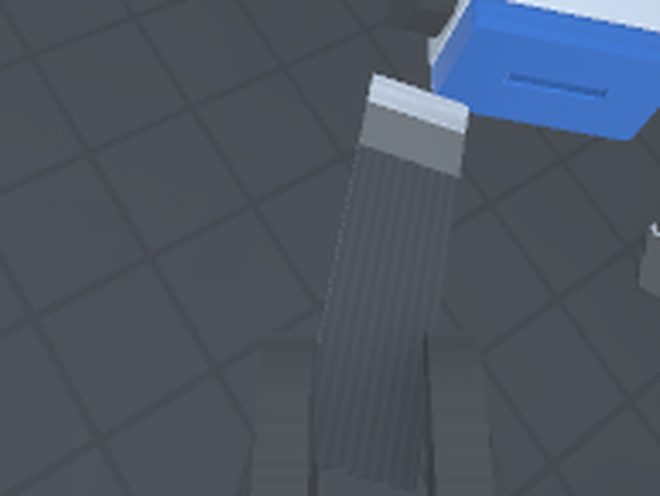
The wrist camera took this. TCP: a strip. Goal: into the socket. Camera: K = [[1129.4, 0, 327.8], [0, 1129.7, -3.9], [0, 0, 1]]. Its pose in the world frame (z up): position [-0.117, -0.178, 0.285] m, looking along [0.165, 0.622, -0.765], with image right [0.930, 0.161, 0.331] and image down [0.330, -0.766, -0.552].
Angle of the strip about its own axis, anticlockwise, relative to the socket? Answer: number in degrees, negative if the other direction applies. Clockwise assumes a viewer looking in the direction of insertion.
-2
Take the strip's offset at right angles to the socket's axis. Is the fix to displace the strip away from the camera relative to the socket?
Yes
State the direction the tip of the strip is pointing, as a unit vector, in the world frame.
[0.03, 1.00, -0.01]
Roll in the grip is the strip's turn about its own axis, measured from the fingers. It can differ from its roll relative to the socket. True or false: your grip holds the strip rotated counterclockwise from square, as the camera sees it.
False
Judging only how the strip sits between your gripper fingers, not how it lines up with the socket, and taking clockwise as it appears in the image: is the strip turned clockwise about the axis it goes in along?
Yes
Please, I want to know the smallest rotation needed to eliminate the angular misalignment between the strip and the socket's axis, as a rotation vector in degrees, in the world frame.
[-5, 0, 9]
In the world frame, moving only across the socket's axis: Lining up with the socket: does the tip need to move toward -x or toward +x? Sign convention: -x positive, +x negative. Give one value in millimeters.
-15.9
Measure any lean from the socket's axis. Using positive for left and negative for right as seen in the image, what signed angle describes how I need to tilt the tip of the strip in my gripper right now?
11°
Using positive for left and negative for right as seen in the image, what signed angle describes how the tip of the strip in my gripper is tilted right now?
-11°
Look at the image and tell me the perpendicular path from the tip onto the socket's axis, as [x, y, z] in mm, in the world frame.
[15.9, 2.5, 4.6]
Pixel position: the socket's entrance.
(557, 87)
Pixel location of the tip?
(420, 91)
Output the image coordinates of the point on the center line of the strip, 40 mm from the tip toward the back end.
(364, 421)
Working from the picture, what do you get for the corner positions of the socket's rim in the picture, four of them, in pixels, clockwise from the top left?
(510, 74), (609, 93), (603, 100), (506, 81)
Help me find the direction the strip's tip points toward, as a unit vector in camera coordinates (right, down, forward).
[0.19, -0.75, 0.63]
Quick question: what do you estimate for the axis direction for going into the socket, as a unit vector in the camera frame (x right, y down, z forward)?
[0.01, -0.75, 0.67]
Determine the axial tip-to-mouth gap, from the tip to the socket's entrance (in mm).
1.5 mm
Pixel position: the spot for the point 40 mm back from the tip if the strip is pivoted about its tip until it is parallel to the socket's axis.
(440, 424)
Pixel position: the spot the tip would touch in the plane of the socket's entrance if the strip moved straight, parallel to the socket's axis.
(420, 81)
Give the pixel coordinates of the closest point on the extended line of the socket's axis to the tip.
(559, 97)
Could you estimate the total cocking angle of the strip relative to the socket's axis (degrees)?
11°
